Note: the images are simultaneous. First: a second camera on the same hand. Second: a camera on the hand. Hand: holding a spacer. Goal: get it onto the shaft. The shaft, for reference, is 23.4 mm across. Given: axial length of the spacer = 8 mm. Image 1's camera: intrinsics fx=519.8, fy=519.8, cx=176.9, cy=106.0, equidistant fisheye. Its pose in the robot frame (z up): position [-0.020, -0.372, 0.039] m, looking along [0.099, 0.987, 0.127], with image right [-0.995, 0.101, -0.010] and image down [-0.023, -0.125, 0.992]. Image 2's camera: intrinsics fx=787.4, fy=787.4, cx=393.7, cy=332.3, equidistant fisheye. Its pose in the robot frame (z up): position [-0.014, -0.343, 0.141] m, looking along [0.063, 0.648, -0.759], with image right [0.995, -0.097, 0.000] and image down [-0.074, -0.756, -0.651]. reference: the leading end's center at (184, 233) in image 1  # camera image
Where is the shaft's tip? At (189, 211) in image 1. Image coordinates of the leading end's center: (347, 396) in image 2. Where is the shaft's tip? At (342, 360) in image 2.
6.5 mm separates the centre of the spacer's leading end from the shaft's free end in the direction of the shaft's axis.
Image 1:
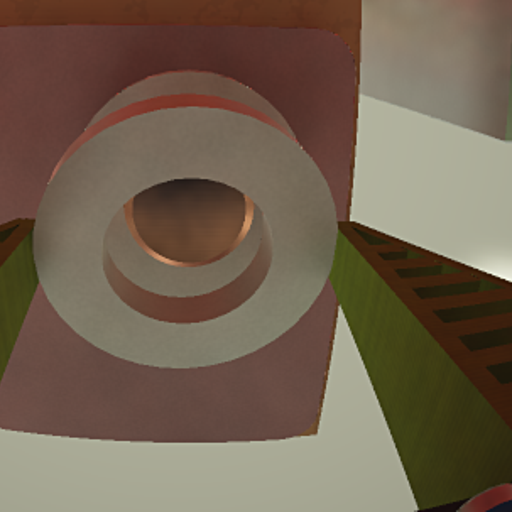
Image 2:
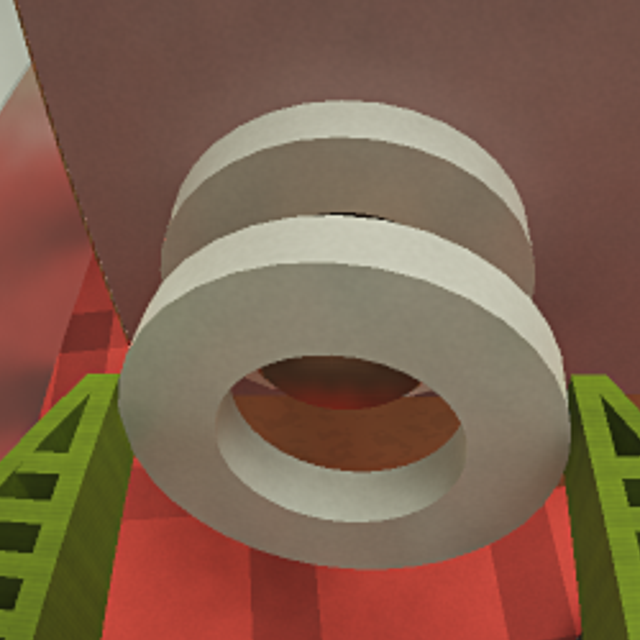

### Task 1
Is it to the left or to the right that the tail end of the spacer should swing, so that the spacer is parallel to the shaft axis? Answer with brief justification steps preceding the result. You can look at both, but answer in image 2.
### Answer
Leading end at (347, 396)
10 mm back along its center line: (336, 467)
If it were straight, that would be at (343, 475)
The difference has a component of 7.6 px to the left
At about 9.8 px/mm, that's 7.6 / 9.8 = 0.8 mm
Its tail end leans asin(0.8 / 10) = 5° that way, so its leading end points to the right
So: right
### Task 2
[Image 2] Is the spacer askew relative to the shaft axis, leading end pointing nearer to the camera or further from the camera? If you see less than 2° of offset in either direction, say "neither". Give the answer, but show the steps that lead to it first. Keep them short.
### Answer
If it were straight, the spacer would be seen about 54° from end-on
It's seen about 46° from end-on
Its tail end leans 54 - 46 = 8° nearer to the camera, so its leading end points further from the camera
So: further
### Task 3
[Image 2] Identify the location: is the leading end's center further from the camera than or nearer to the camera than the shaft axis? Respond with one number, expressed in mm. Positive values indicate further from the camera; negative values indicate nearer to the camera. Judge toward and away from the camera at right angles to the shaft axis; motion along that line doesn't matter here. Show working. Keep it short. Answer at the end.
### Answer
Image 2: leading end at (347, 396), shaft at (342, 360)
Image 1: leading end at (184, 233), shaft at (189, 211)
Let g be the gap along the axis, d the offset away from image 2's camera, and s the offset to the right in image 2
s ≈ 0.7 mm
In image 2 it looks 4.0 mm out along the axis: 0.78 g + 0.62 d = 4.0
In image 1 it looks 3.6 mm out along the axis: 0.32 g - 0.94 d - 0.14 s = 3.6
Solving: g = 6.5 mm, d = -1.7 mm
So: -1.7
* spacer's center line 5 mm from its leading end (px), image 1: (187, 248)
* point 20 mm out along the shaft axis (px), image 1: (191, 256)
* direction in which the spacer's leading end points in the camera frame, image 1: [-0.06, -0.27, 0.96]
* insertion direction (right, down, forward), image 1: [0.00, -0.13, 0.99]
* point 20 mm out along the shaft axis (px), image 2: (335, 513)
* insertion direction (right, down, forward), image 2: [0.00, -0.76, 0.65]
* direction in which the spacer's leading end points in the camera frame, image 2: [0.07, -0.66, 0.75]
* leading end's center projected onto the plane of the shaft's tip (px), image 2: (349, 351)
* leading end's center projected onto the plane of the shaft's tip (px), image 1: (184, 220)
